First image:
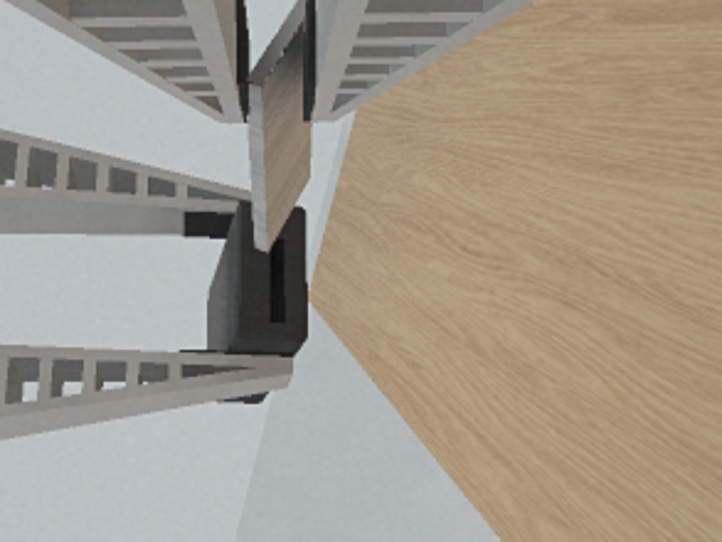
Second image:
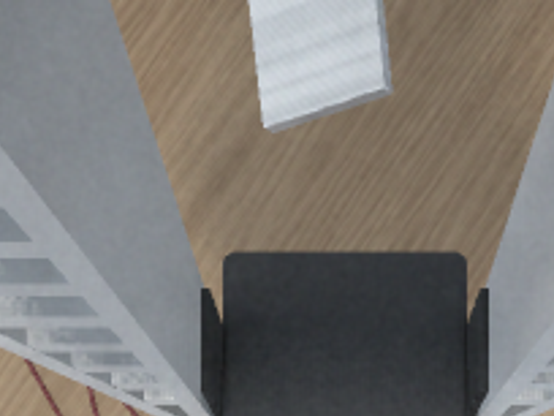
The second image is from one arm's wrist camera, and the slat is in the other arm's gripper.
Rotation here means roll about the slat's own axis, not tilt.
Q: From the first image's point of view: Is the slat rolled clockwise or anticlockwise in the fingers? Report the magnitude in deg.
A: 27° clockwise

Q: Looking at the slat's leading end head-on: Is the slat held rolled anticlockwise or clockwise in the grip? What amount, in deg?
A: 27° anticlockwise

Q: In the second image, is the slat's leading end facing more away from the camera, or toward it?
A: toward
